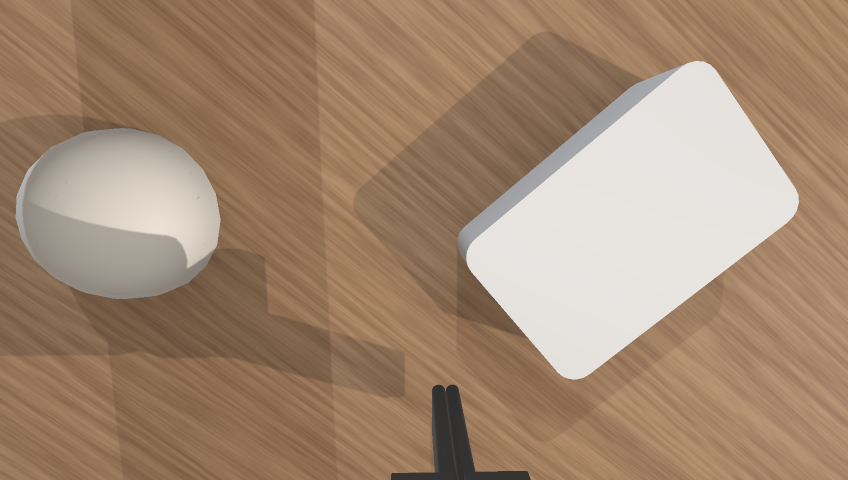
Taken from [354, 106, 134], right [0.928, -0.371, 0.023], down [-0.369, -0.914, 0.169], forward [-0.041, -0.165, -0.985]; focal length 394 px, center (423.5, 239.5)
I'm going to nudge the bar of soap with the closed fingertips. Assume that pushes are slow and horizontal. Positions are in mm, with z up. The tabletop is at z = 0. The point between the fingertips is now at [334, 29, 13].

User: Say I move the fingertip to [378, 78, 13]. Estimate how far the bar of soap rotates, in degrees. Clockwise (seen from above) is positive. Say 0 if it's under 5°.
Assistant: 24

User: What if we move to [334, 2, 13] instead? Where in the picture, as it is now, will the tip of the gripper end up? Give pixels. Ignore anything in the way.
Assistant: [473, 474]

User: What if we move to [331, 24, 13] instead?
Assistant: [441, 425]
